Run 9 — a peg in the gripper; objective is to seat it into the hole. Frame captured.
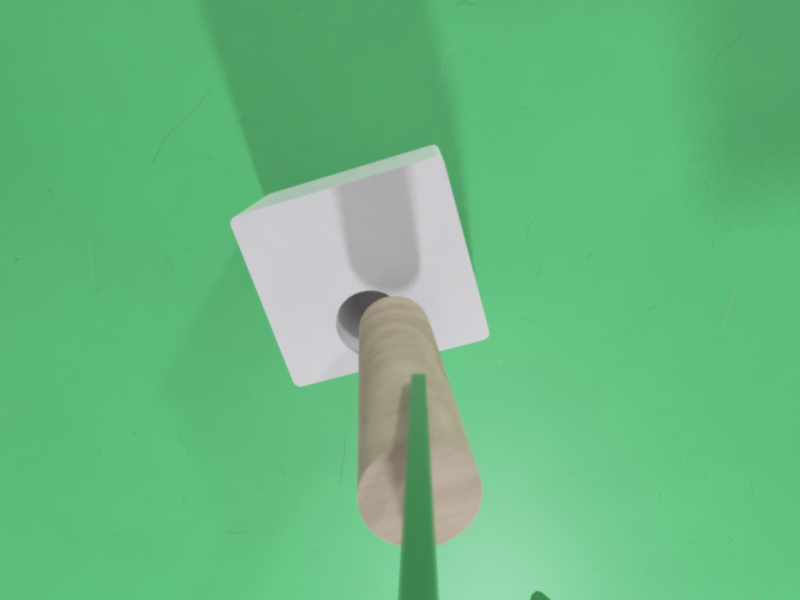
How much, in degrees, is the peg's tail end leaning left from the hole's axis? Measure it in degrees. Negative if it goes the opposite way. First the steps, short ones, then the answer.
Tip at [394, 329]
50 mm back along its center line: [402, 383]
If it were straight, that would be at [389, 387]
The difference has a component of 13.0 px right
At about 2.96 px/mm, that's 13.0 / 2.96 = 4.4 mm
Its tail end leans asin(4.4 / 50) = 5° that way, so its tip points left
So: -5
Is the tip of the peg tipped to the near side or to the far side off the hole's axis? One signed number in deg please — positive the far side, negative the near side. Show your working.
Tip at [394, 329]
50 mm back along its center line: [402, 383]
If it were straight, that would be at [389, 387]
The difference has a component of 5.6 px to the near side
At about 2.64 px/mm, that's 5.6 / 2.64 = 2.1 mm
Its tail end leans asin(2.1 / 50) = 2° that way, so its tip points to the far side
So: +2
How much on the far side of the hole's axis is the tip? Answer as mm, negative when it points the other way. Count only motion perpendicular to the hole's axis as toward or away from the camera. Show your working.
Tip at [394, 329], hole at [371, 324]
Gap along the axis ≈ 15.8 mm
Pushed straight in, it lands at [396, 316]
Its miss has a component of 11.6 px to the near side
Scale that way ≈ 2.07 px/mm
Offset = 11.6 / 2.07 = 5.6 mm
So: -5.6
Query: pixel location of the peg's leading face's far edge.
[389, 362]
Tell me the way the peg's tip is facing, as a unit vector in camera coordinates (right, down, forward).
[-0.06, -0.31, 0.95]
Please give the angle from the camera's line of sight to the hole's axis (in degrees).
23 degrees
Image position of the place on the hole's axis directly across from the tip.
[368, 338]
